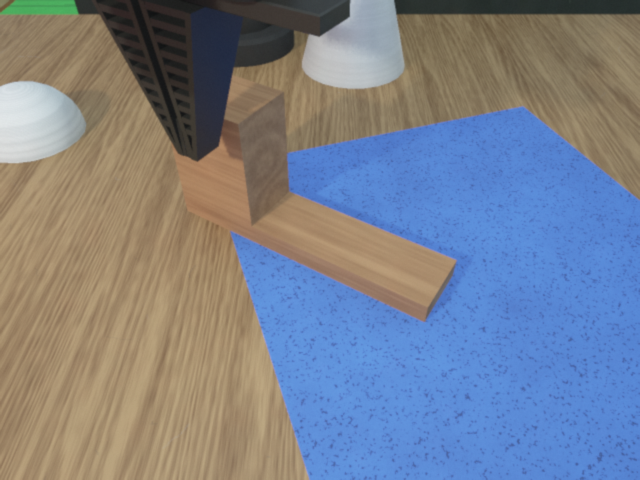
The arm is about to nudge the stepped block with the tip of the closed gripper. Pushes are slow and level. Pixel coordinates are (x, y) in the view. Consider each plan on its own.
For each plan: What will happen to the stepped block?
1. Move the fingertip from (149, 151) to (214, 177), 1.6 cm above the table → It slides along with almost no turn.
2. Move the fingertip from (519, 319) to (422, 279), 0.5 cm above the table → It slides along with almost no turn.
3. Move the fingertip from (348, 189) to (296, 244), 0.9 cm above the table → It slides, and turns clockwise by about 35° (seen from above).
